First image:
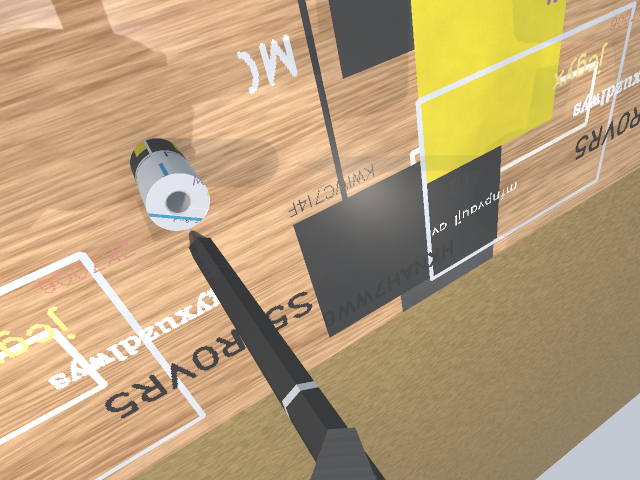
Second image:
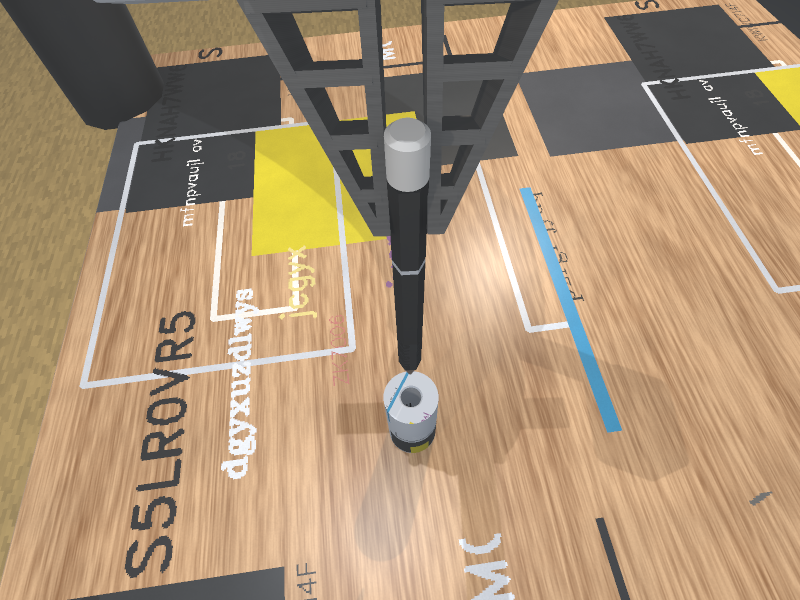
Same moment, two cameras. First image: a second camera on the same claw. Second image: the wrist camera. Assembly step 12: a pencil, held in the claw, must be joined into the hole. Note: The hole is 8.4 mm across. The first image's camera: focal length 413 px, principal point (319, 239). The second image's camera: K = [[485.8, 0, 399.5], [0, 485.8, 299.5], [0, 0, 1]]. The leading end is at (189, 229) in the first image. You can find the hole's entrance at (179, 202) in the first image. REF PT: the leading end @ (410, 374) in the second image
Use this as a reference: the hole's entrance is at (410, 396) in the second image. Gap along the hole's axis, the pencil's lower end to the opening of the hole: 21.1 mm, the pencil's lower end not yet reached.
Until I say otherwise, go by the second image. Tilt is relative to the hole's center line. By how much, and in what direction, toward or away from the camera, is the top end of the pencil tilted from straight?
3° toward the camera

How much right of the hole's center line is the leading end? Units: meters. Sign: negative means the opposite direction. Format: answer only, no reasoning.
+0.0001

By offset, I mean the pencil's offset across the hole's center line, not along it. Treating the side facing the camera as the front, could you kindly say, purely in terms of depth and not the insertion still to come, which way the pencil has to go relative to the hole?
Toward the front

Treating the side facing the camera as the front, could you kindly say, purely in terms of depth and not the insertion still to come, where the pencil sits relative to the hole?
Behind it

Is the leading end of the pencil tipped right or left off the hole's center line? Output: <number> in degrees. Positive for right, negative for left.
-1
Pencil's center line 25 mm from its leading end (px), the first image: (214, 266)
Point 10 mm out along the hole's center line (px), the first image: (185, 214)
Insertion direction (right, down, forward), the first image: [-0.47, -0.46, 0.76]
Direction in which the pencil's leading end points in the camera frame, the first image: [-0.51, -0.43, 0.75]
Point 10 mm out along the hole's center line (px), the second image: (410, 387)
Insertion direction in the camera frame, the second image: [0.04, 0.52, 0.85]
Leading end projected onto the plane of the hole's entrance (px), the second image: (411, 394)
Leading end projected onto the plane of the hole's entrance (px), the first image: (176, 203)
